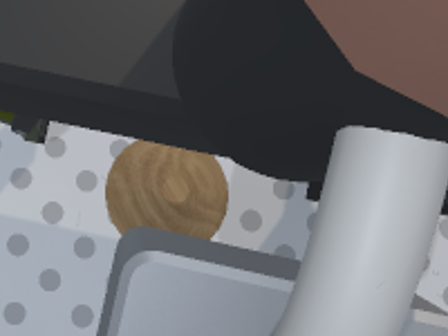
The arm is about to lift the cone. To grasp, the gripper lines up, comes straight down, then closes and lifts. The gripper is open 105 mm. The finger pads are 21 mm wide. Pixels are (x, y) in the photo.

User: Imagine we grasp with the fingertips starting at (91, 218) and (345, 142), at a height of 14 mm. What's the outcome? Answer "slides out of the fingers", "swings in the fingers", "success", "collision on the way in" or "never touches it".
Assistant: slides out of the fingers
